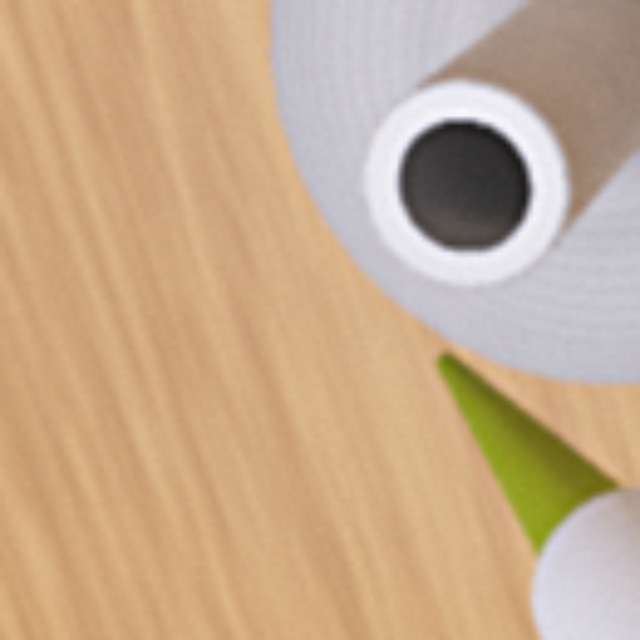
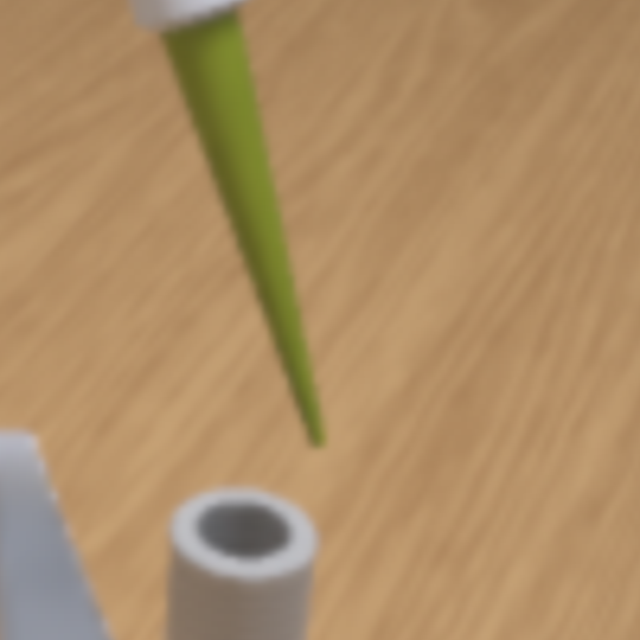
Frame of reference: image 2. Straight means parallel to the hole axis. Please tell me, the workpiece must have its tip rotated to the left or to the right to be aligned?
To the left.
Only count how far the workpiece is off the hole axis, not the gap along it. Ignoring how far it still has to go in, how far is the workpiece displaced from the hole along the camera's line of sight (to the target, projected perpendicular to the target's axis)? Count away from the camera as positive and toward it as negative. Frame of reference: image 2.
+9.1 mm
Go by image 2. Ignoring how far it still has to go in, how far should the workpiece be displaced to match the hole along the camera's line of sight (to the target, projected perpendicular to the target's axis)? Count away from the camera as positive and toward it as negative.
-9.1 mm
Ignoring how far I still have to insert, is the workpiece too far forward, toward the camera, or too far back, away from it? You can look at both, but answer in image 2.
It's too far back.
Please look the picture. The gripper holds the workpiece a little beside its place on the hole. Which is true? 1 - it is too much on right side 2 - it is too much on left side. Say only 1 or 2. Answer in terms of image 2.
1
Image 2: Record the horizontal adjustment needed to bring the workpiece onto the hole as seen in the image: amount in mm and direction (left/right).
6.8 mm left
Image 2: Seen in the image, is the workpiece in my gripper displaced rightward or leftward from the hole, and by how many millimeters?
Rightward, 6.8 mm
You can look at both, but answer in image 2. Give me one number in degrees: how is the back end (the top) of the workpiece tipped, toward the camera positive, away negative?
-16.4°
